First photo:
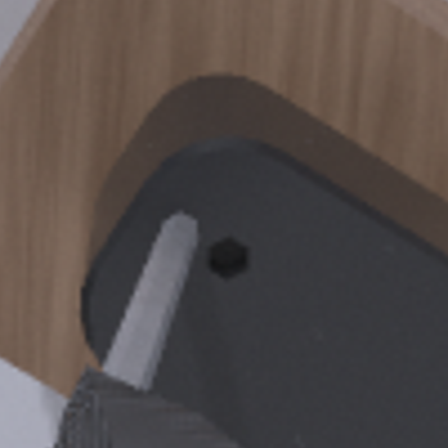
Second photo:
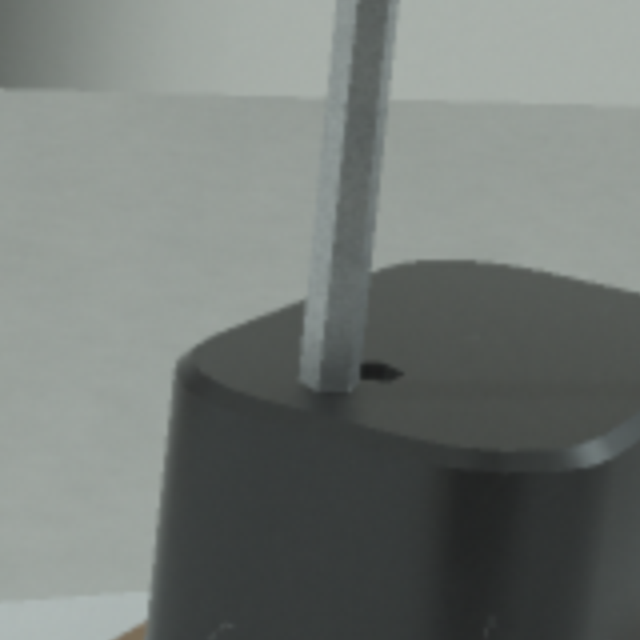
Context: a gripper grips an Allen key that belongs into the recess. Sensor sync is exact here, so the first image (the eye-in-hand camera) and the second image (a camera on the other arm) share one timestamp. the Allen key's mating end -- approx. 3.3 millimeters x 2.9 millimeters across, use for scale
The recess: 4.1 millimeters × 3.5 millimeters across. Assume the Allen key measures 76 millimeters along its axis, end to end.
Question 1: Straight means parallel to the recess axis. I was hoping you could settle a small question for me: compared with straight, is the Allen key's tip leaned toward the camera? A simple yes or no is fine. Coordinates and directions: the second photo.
No

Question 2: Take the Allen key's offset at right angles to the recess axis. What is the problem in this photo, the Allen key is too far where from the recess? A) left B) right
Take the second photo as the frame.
A

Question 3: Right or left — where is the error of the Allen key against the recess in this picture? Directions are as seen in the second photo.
Left

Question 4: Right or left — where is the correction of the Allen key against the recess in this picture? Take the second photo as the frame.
Right

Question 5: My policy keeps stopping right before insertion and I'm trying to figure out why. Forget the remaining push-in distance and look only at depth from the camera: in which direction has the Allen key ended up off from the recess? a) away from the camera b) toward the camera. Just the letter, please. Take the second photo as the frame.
b

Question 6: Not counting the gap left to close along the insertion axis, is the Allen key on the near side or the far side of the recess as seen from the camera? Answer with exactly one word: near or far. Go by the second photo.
near
